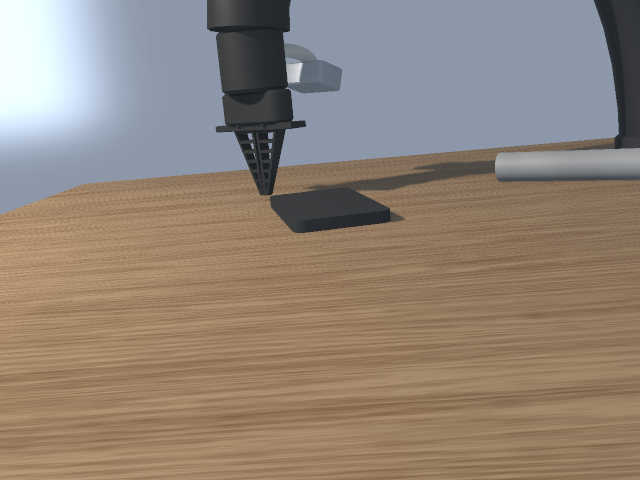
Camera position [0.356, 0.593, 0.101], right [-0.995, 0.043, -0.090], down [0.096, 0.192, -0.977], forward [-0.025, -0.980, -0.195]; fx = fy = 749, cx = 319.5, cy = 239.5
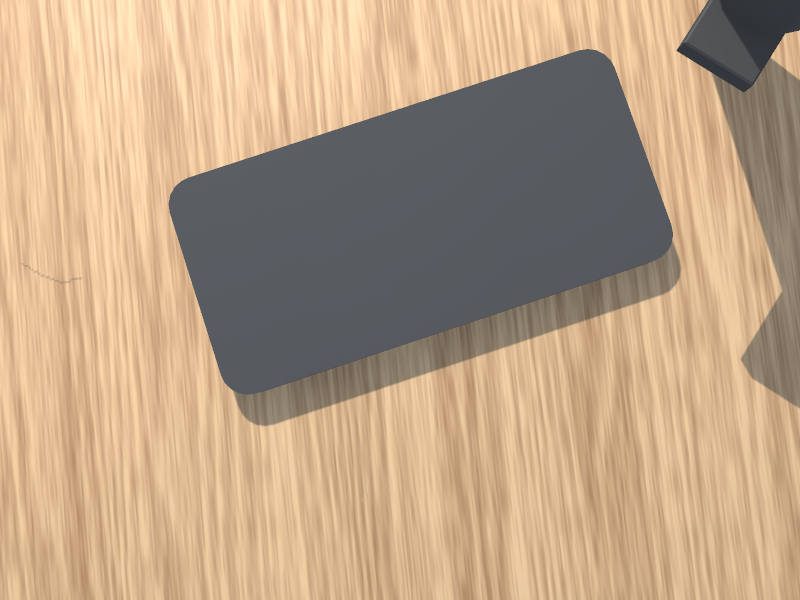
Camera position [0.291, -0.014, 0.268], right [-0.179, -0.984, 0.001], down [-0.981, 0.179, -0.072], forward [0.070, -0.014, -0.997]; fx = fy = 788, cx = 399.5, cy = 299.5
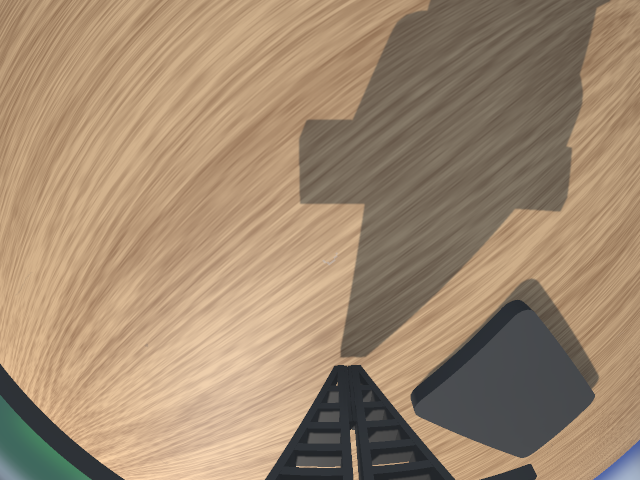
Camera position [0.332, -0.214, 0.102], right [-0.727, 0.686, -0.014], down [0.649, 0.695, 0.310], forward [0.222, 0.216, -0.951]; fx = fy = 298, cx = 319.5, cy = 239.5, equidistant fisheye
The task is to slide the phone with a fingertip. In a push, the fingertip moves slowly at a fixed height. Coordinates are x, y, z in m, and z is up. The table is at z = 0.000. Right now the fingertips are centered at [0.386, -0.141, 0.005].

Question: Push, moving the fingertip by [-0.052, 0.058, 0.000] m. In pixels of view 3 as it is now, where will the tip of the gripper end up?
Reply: [499, 364]

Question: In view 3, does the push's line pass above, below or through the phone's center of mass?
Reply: Above it

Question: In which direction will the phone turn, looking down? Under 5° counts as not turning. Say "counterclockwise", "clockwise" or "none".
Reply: clockwise
